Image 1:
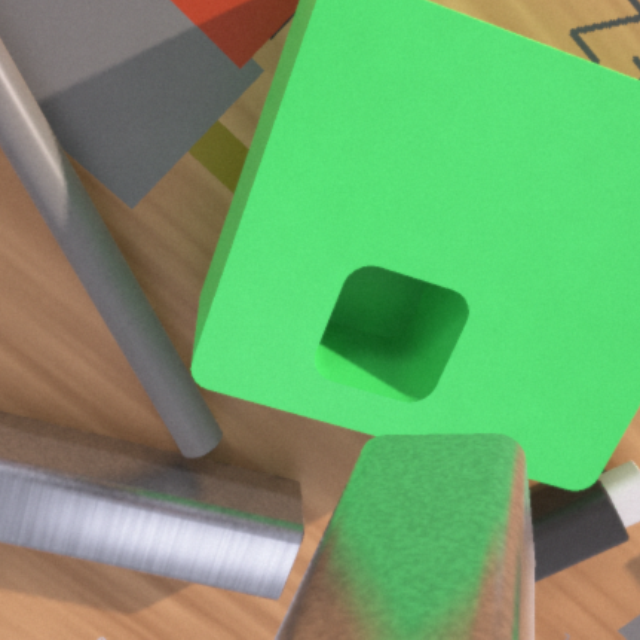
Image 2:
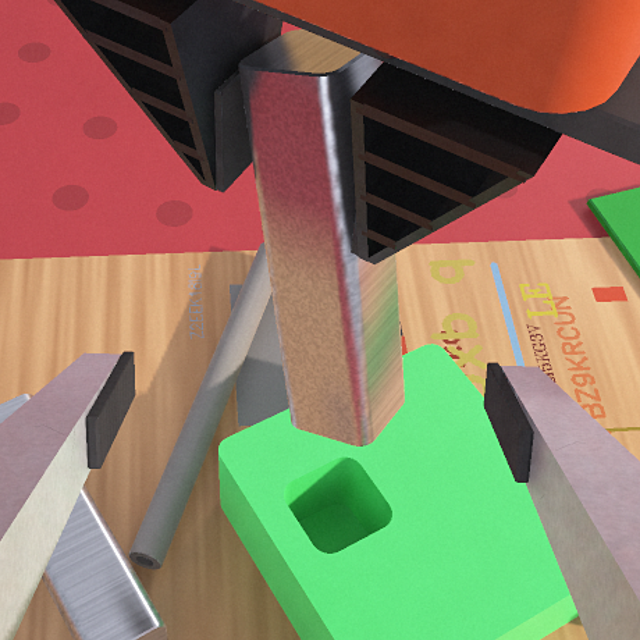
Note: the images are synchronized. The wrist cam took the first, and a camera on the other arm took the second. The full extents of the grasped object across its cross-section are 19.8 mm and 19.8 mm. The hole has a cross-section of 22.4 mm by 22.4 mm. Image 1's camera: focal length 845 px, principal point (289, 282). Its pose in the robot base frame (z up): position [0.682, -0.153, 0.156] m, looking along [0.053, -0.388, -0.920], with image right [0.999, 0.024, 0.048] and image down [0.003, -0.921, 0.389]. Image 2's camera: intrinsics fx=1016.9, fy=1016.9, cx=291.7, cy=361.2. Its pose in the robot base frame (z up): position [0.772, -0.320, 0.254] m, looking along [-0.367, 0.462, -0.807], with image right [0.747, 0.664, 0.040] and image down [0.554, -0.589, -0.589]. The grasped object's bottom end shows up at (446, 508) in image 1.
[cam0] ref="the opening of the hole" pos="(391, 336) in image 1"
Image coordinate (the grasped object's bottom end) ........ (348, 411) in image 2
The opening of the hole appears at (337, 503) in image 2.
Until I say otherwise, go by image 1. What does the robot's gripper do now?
Tilt the grasped object's back end 15° to the right and 15° further from the camera, pivoting on its tip. Turn it 29° clockwise, as seen from its back end. Shift the grasped object 1.5 mm nearer to the camera. Then slide it straight in.
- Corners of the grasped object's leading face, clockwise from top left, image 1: (361, 437), (520, 434), (533, 580), (379, 575)
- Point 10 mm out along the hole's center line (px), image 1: (401, 364)
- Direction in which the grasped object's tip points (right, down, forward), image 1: [0.28, -0.24, 0.93]
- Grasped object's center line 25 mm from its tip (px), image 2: (338, 313)
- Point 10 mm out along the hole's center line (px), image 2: (340, 484)
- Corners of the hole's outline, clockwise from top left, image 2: (276, 488), (351, 451), (399, 519), (322, 560)
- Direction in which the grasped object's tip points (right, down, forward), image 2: [0.11, 0.81, 0.57]
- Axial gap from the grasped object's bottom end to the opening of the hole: 43.7 mm
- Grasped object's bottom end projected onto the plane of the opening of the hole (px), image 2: (333, 507)
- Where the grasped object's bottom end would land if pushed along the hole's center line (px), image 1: (390, 344)
